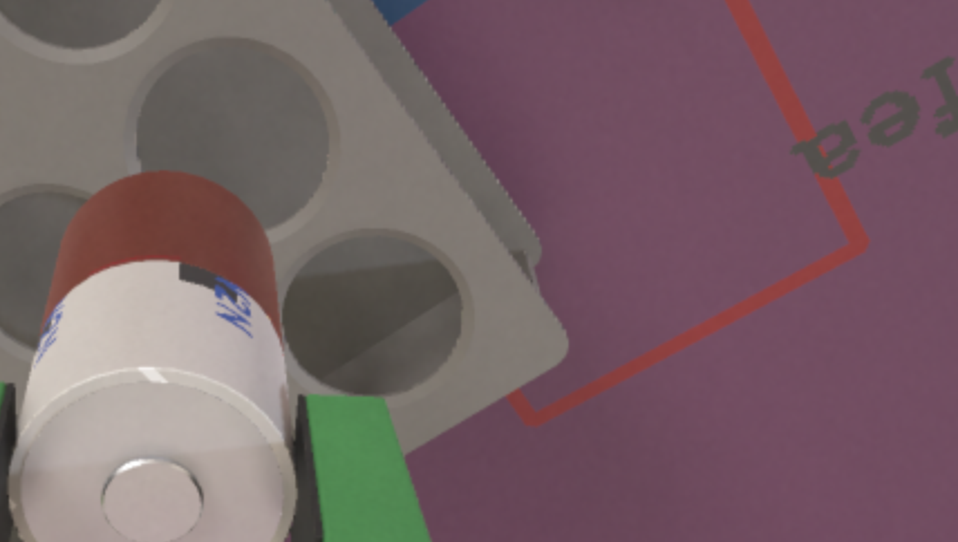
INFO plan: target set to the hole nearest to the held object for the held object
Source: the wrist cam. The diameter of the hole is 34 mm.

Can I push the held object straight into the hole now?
Not yet. Tilt the held object's rear end 5° left and 2° away from the camera, pivoting on its tip. Move the held object 5 mm right and 8 mm towards the camera. Then push it straight in.

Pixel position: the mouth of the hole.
(231,148)

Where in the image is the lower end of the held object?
(166,274)

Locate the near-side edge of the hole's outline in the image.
(256,52)

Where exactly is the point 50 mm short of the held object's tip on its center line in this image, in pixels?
(155,446)

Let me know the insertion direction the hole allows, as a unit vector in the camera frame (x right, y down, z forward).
[0.08, -0.57, 0.82]

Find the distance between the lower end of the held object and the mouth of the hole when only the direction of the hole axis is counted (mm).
38 mm

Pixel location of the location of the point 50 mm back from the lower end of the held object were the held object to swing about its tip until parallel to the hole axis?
(116,452)

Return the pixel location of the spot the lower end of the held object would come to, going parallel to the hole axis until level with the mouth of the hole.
(192,181)
